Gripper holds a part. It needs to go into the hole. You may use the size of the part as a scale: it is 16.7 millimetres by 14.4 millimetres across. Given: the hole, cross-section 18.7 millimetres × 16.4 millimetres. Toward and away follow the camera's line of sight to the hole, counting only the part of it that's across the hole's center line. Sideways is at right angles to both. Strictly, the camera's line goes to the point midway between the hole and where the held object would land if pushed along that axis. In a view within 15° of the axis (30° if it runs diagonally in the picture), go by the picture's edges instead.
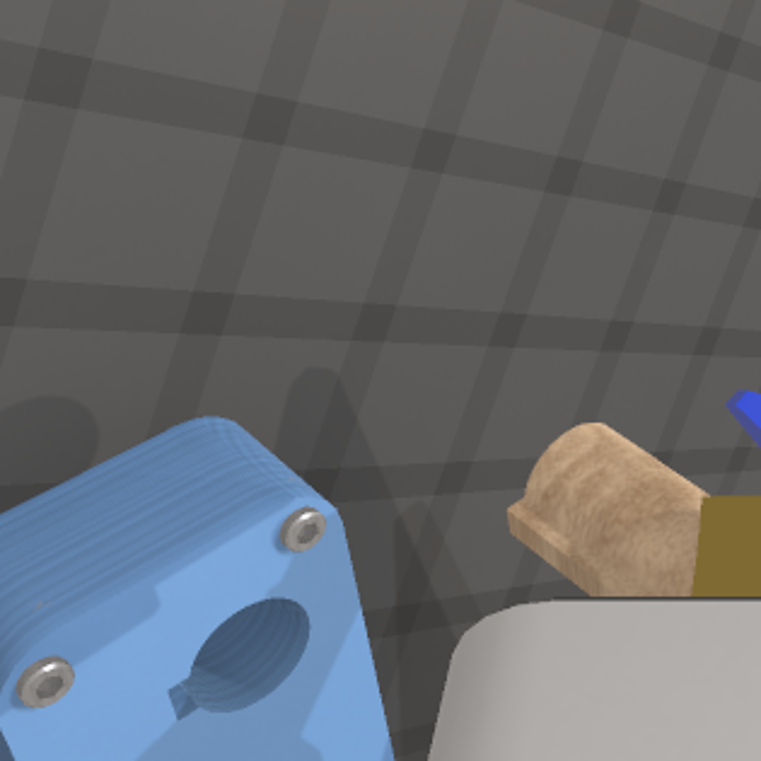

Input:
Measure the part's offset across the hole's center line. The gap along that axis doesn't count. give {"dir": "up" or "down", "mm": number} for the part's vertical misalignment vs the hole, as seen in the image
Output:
{"dir": "up", "mm": 39.6}
